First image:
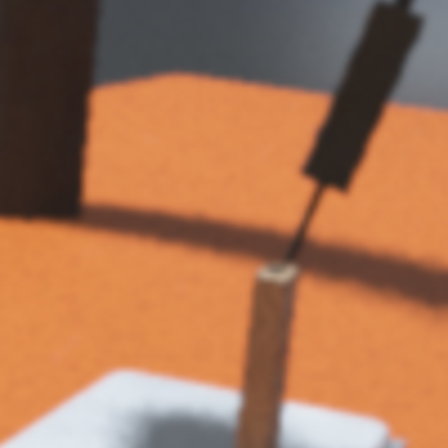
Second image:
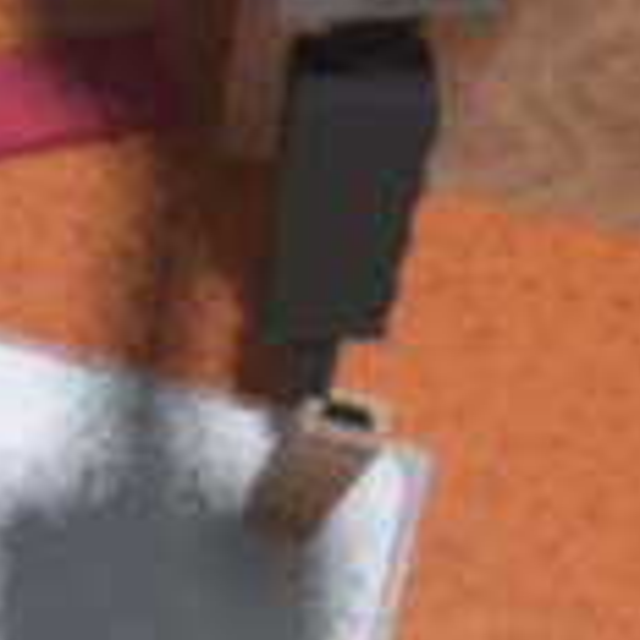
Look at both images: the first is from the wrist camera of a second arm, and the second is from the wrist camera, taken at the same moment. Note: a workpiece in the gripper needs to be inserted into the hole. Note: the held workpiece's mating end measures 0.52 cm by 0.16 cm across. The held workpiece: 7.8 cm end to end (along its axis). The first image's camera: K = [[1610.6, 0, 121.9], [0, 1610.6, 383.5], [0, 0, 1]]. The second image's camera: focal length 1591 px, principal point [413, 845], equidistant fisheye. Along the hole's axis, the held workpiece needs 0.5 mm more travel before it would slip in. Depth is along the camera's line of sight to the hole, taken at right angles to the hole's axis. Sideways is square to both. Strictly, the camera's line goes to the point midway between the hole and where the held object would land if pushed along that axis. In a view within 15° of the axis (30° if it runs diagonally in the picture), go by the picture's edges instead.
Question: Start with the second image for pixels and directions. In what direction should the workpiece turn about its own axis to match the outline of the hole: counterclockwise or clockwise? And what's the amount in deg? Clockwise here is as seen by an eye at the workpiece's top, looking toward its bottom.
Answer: Unclear from this view: probably between 32° clockwise and 3° clockwise. A closer look or another angle would help.
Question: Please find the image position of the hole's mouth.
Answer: [348, 414]
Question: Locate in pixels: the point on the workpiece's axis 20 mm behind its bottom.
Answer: [327, 271]
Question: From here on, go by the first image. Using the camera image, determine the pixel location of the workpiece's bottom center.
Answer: [288, 262]
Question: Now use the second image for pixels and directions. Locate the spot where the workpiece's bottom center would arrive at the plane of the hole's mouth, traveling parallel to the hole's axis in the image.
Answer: [303, 397]
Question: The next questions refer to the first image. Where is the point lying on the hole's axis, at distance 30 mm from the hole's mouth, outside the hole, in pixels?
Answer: [297, 92]
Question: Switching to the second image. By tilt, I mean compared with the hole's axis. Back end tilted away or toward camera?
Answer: away
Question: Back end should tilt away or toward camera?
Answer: toward
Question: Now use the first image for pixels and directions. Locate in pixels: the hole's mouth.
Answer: [277, 270]
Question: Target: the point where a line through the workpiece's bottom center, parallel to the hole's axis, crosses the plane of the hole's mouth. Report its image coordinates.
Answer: [287, 265]
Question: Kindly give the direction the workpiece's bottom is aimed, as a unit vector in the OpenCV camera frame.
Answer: [-0.38, 0.89, 0.24]
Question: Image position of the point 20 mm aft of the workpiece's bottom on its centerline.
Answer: [335, 154]
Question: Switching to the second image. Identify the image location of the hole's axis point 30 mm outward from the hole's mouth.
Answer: [424, 304]
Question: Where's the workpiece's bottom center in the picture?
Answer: [304, 396]
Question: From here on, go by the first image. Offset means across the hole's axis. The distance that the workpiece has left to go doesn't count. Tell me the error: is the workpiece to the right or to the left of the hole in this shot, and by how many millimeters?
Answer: To the right, 1.6 millimeters
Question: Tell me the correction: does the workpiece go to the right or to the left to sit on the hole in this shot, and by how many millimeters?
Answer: To the left, 1.6 millimeters
